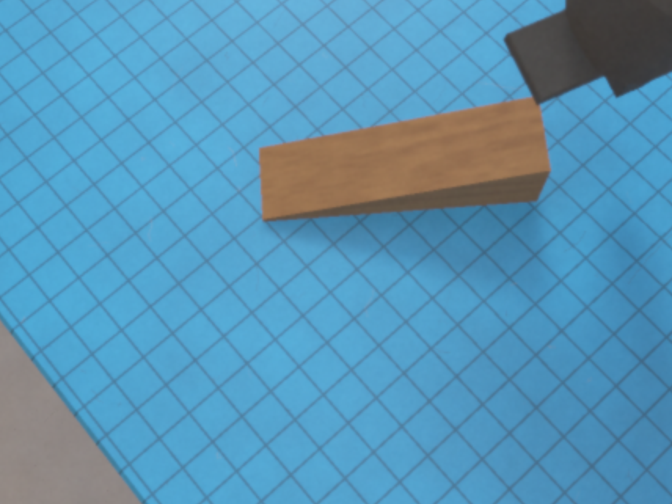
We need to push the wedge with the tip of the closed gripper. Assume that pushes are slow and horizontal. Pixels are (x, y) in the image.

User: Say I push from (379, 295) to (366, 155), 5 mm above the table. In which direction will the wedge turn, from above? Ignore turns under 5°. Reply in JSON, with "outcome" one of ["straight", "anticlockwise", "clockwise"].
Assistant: {"outcome": "clockwise"}
